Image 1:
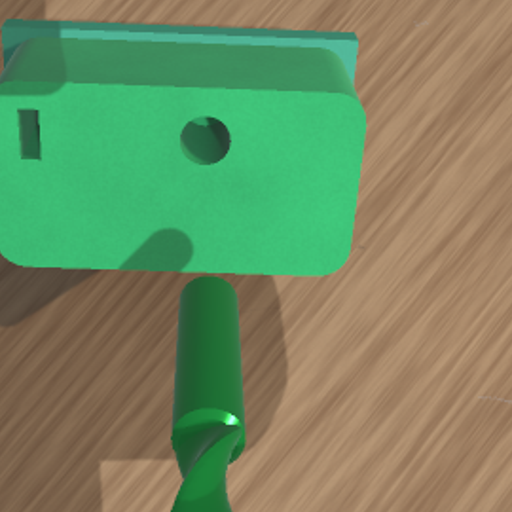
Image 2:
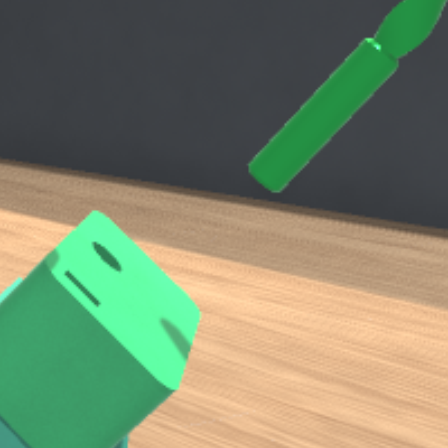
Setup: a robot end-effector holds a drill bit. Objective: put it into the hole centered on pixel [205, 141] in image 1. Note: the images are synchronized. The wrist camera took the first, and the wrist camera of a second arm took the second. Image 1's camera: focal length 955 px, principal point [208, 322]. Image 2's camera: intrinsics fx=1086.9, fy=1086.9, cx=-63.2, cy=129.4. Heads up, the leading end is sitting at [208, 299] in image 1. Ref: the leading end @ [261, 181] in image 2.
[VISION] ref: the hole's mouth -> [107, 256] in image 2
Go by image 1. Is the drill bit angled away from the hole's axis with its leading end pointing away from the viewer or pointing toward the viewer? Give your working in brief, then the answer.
Leading end at [208, 299]
50 mm back along its center line: [208, 471]
If it were straight, that would be at [209, 486]
The difference has a component of 14.6 px toward the viewer
At about 5.81 px/mm, that's 14.6 / 5.81 = 2.5 mm
Its rear end leans asin(2.5 / 50) = 3° that way, so its leading end points away from the viewer
Final answer: Away
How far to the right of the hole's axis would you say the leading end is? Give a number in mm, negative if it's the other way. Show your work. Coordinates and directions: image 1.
Leading end at [208, 299], hole at [205, 141]
Gap along the axis ≈ 42.4 mm
Pushed straight in, it lands at [207, 201]
Its miss has a component of 2.3 px to the right
Scale that way ≈ 4.71 px/mm
Offset = 2.3 / 4.71 = 0.5 mm
Final answer: 0.5
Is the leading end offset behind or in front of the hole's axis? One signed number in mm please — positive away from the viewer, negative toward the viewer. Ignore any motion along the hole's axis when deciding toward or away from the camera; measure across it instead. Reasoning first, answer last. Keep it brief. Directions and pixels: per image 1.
Image 1: leading end at [208, 299], hole at [205, 141]
Image 2: leading end at [261, 181], hole at [107, 256]
Let g be the gap along the axis, d the offset away from image 1's camera, and s the offset to the right in image 1
s ≈ 0.5 mm
In image 1 it looks 27.7 mm out along the axis: 0.35 g + 0.94 d = 27.7
In image 2 it looks 41.4 mm out along the axis: 0.97 g + 0.02 d + 0.26 s = 41.4
Solving: g = 42.3 mm, d = 13.7 mm
Final answer: 13.7
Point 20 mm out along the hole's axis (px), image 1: [205, 178]
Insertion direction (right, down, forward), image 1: [0.00, -0.52, 0.86]
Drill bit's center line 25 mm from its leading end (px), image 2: [330, 107]
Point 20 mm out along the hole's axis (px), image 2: [159, 204]
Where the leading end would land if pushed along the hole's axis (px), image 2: [145, 292]
